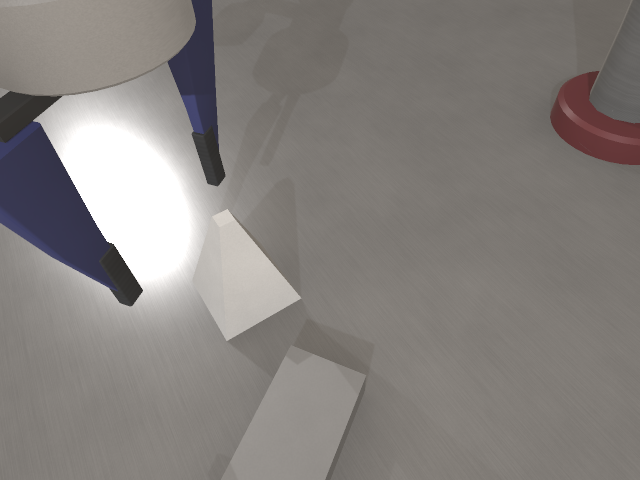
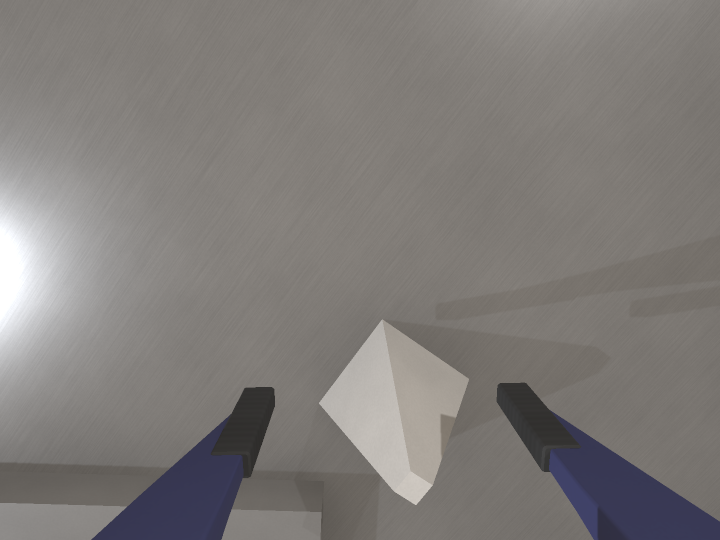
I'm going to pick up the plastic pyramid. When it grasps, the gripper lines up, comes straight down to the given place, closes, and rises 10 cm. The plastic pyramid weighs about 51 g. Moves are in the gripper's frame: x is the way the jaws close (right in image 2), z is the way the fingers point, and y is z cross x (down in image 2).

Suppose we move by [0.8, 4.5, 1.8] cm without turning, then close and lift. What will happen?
It slips out as the fingers close.

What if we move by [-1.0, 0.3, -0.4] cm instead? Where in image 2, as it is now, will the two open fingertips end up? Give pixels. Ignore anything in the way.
[241, 412] and [468, 408]

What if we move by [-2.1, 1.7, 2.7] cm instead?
[233, 404] and [417, 401]

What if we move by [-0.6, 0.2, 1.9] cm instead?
[268, 377] and [463, 374]

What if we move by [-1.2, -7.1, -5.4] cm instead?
[123, 155] and [550, 152]
